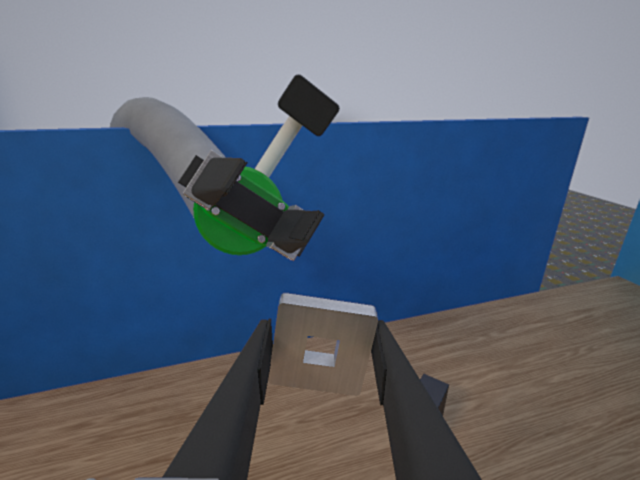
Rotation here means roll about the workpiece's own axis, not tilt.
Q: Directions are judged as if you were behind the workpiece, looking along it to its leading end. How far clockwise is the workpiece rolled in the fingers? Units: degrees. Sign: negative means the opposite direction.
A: +9

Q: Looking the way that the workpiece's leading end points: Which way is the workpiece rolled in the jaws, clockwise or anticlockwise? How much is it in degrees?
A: Clockwise, 9°

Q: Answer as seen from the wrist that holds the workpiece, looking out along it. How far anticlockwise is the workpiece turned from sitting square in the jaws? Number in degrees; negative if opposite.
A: -9
